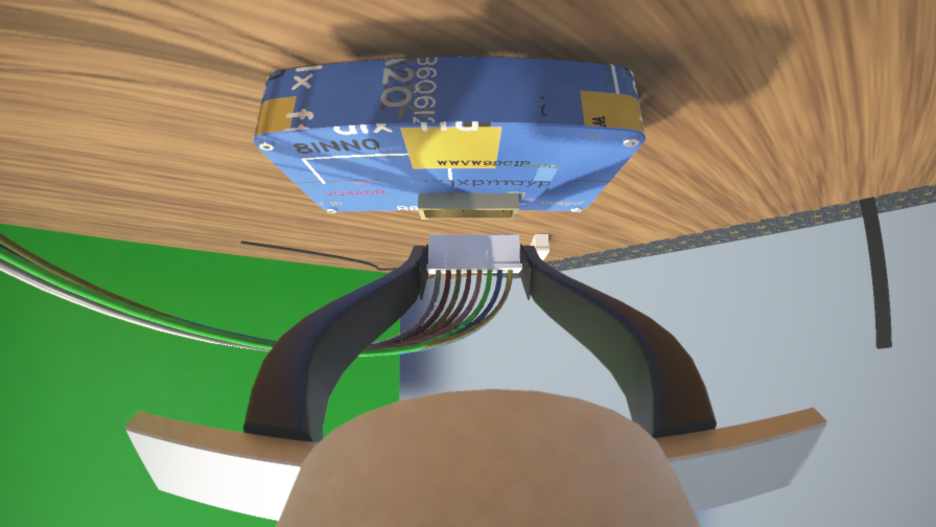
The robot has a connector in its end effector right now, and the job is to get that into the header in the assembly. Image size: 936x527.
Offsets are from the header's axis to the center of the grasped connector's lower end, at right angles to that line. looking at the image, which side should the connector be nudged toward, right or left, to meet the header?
left
